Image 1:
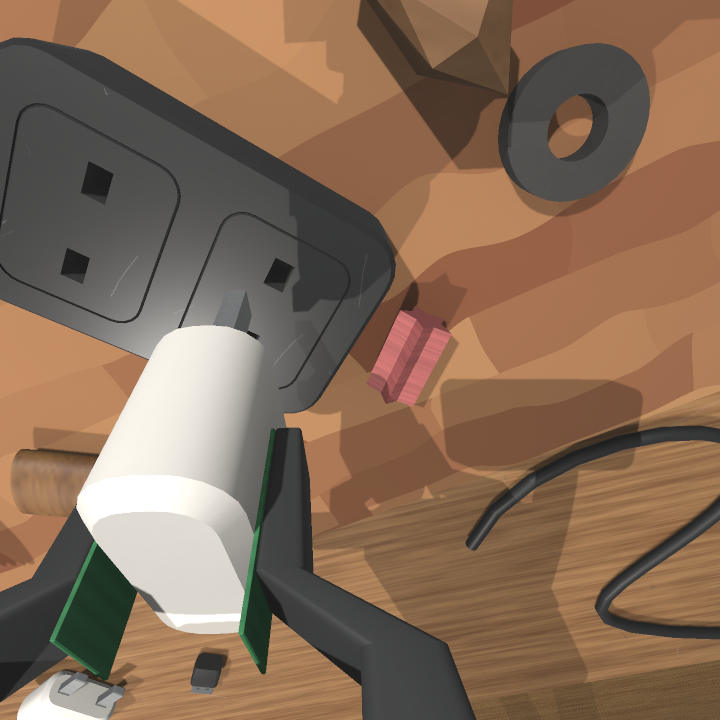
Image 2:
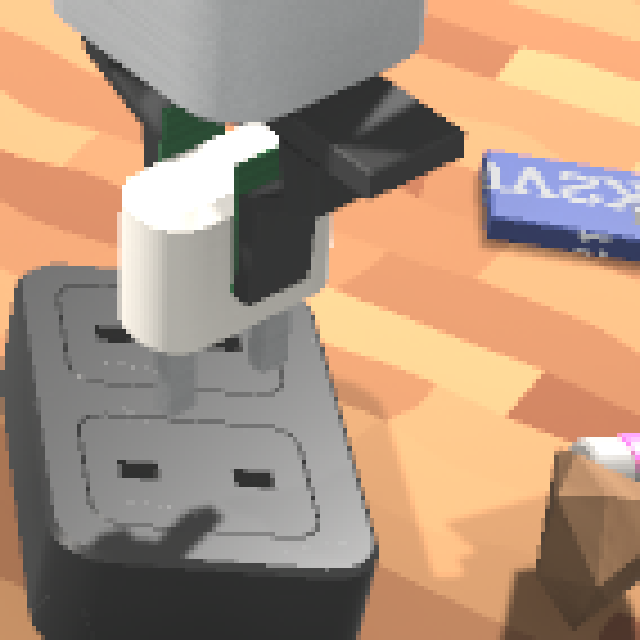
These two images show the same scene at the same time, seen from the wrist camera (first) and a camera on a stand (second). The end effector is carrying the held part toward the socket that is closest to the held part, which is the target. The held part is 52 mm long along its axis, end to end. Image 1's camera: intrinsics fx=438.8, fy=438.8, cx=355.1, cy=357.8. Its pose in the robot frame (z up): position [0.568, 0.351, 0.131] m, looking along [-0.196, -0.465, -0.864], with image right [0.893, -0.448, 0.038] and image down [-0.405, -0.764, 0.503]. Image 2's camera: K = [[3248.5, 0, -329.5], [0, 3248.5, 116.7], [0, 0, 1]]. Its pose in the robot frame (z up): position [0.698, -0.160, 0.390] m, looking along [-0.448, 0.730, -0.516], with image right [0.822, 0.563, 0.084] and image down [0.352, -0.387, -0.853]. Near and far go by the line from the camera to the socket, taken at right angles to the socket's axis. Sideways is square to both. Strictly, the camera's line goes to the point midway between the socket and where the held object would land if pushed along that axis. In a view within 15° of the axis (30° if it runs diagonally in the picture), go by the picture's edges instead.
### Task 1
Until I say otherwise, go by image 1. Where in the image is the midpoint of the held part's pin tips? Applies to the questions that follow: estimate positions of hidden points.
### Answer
[249, 344]
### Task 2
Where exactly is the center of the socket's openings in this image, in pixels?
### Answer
[261, 310]
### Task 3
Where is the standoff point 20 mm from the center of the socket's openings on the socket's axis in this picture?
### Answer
[248, 346]
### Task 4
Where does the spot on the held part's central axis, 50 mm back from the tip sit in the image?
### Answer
[190, 572]
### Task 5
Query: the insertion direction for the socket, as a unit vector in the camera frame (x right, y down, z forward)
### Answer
[-0.04, -0.50, 0.86]
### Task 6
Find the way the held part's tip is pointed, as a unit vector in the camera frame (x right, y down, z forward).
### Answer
[-0.02, -0.64, 0.77]
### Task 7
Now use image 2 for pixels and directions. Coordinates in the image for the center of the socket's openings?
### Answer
[196, 474]
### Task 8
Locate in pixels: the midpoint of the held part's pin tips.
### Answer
[221, 386]
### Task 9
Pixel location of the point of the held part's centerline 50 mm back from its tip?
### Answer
[228, 169]
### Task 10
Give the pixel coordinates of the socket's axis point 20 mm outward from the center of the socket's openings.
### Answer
[214, 389]
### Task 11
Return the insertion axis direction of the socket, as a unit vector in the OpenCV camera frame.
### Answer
[-0.08, 0.85, 0.52]
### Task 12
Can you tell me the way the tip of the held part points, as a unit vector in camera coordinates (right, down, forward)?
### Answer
[0.07, 0.81, 0.58]
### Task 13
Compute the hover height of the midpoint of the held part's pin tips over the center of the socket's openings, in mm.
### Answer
20.7 mm
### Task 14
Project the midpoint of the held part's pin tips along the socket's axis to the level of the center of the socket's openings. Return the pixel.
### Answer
[202, 474]
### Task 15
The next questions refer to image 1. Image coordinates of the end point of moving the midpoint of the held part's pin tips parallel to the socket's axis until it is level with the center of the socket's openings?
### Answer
[263, 306]
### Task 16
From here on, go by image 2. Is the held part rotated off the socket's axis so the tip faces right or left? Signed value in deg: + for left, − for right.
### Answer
-8
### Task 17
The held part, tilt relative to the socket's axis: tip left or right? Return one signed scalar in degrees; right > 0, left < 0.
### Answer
8
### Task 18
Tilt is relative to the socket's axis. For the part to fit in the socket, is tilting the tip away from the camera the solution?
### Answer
No
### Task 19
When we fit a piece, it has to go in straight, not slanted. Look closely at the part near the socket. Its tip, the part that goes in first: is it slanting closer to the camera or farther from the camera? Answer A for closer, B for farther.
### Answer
B
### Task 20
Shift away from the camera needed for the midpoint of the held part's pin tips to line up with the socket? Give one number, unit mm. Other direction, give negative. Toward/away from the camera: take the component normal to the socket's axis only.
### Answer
-0.4
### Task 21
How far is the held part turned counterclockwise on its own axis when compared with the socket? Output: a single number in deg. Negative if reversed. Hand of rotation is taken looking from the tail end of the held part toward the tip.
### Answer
32
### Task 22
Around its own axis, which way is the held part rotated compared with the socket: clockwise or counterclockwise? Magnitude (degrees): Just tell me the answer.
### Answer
counterclockwise, 32°
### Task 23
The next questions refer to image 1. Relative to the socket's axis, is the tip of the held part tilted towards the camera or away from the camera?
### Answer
towards
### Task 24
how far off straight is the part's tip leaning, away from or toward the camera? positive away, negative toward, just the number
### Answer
-9°
